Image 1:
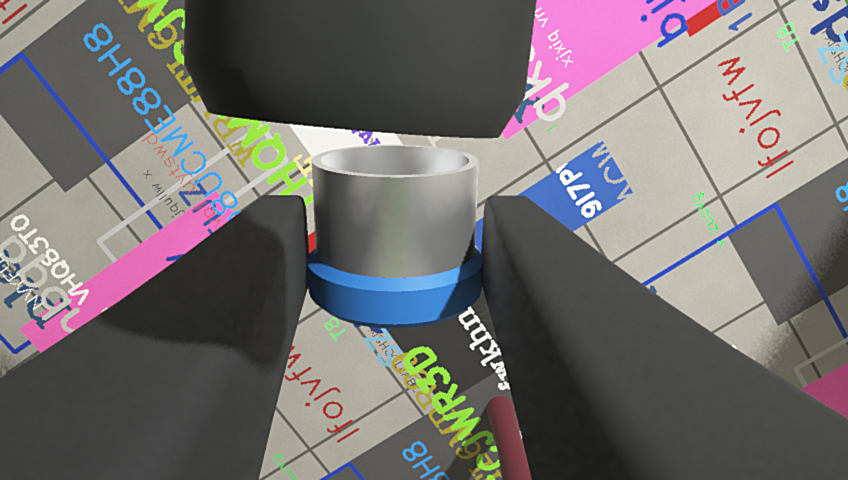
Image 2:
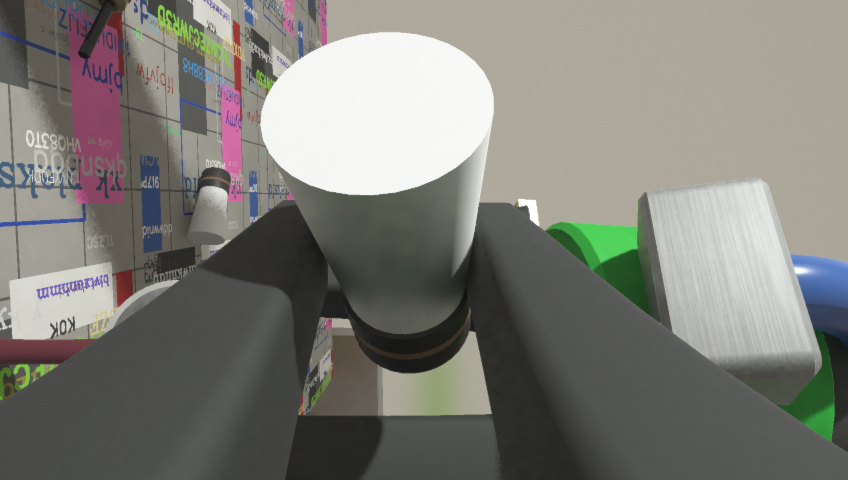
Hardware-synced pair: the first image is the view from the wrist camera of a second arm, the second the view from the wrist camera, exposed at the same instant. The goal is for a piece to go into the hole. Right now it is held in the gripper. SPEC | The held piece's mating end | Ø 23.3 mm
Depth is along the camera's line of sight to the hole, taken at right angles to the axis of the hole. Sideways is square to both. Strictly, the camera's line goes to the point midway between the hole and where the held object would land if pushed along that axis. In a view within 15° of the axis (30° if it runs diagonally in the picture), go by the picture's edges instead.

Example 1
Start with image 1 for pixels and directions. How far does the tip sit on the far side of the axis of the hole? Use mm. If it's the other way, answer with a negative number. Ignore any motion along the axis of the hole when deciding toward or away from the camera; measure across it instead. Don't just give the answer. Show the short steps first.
Image 1: tip at [357, 123], hole at [395, 158]
Image 2: tip at [413, 324], hole at [166, 335]
Let g be the gap along the axis, d the offset away from image 1's camera, and s the offset to the right in image 1
s ≈ -3.8 mm
In image 1 it looks 2.5 mm out along the axis: 0.98 g + 0.19 d = 2.5
In image 2 it looks 35.6 mm across the axis (right is positive): -0.72 d + 0.7 s = 35.6
Solving: g = 12.9 mm, d = -53.1 mm
So: -53.1

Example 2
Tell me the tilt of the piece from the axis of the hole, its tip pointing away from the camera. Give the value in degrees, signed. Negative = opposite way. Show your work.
If it were straight, the piece would be seen about 82° from end-on
It's seen about 88° from end-on
Its back end leans 88 - 82 = 6° further from the camera, so its tip points nearer to the camera
So: -6

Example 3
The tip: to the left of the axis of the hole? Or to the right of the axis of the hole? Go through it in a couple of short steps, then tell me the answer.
Tip at [357, 123], hole at [395, 158]
Gap along the axis ≈ 13.0 mm
Pushed straight in, it lands at [361, 289]
Its miss has a component of 30.9 px to the left
Scale that way ≈ 8.24 px/mm
Offset = 30.9 / 8.24 = 3.7 mm
So: left
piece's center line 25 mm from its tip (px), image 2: [401, 256]
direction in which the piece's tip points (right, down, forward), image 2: [0.06, 0.57, 0.82]
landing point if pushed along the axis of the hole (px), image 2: [411, 347]

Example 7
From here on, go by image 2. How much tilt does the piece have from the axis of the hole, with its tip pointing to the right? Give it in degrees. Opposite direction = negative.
+3

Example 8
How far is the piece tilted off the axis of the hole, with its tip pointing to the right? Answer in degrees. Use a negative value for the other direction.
+3
